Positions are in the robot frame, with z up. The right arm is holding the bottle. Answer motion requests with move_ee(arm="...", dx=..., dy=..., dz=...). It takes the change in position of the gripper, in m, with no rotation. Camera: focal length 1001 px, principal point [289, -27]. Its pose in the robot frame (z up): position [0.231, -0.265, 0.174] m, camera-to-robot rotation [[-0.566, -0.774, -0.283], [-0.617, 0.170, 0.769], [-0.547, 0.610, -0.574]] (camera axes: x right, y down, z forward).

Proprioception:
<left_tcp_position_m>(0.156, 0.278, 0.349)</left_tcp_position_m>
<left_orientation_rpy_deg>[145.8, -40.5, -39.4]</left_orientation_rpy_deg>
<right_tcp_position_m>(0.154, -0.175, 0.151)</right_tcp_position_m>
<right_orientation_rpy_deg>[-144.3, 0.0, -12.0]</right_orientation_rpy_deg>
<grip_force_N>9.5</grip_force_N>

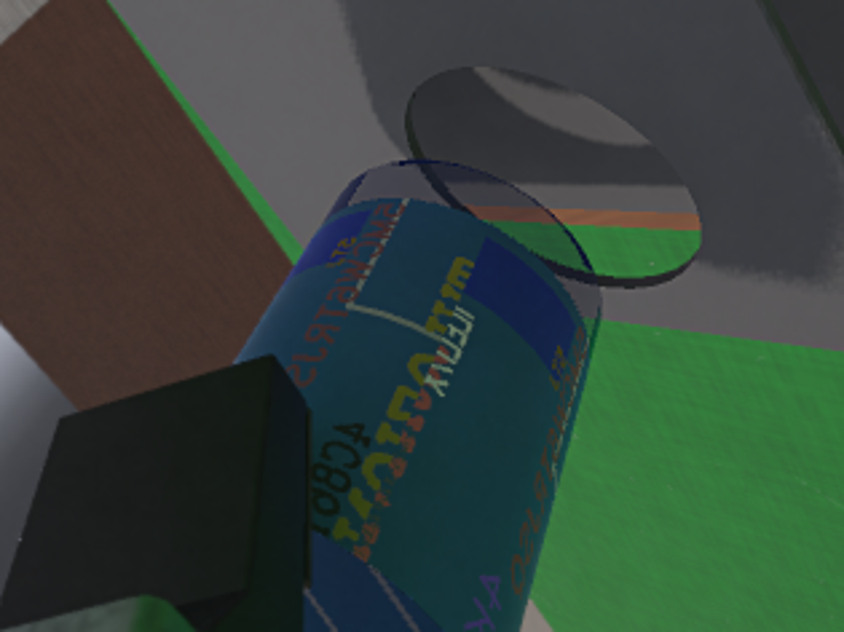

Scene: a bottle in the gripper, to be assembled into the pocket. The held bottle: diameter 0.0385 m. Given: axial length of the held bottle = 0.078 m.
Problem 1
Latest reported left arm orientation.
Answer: [145.8, -40.5, -39.4]
